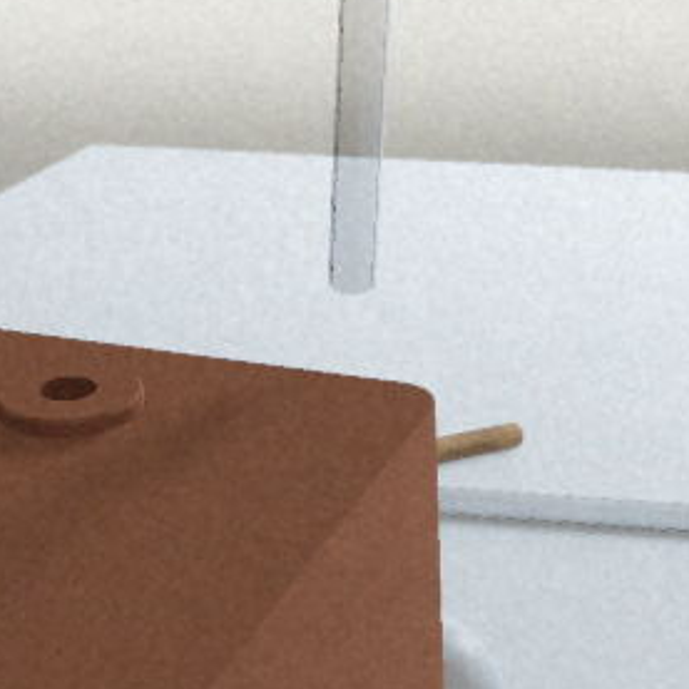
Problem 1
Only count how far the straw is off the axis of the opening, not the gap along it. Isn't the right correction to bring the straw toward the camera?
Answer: Yes
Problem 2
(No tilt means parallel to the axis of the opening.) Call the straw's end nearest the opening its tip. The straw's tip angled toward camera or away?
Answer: away
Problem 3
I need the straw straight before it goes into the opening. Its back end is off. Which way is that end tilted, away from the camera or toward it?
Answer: Toward the camera.
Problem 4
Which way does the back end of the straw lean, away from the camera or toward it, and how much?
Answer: Toward the camera, 9 degrees.
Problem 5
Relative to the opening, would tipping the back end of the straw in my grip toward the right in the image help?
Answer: No
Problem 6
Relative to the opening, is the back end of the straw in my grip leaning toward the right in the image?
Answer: Yes
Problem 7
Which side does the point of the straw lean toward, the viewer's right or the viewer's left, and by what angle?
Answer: The viewer's left, 4°
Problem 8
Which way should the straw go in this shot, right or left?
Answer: It should go left.
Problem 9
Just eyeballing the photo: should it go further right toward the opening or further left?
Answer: It should go further left.
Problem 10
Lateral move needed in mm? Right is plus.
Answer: -31.5 mm
